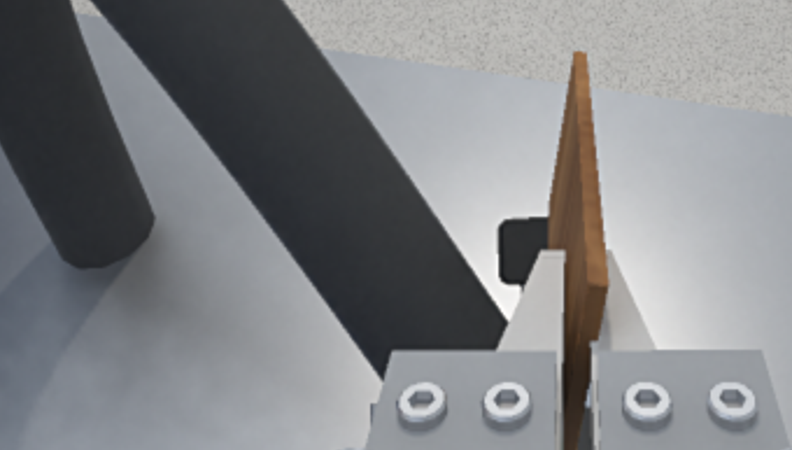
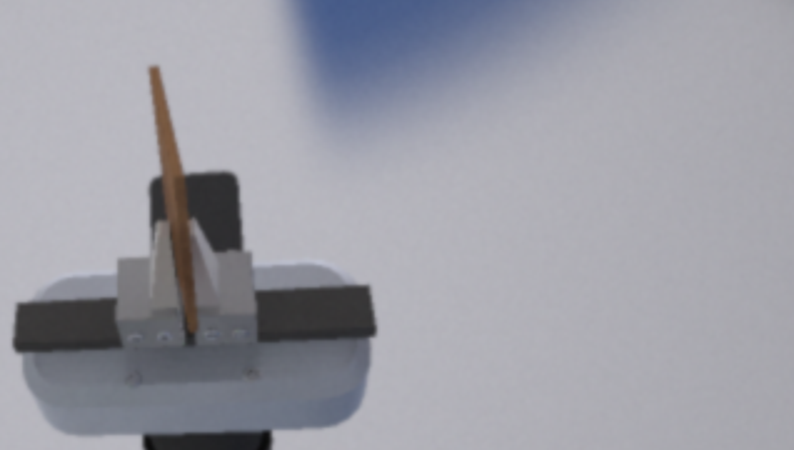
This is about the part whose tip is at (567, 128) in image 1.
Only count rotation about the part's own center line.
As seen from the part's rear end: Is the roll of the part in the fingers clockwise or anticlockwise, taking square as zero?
Clockwise
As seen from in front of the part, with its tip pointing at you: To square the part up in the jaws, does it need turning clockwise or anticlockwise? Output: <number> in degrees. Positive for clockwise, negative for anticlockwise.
9
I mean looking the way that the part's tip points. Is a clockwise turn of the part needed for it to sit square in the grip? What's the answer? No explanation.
No
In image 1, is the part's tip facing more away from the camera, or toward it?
Away
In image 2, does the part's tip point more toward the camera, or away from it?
Toward
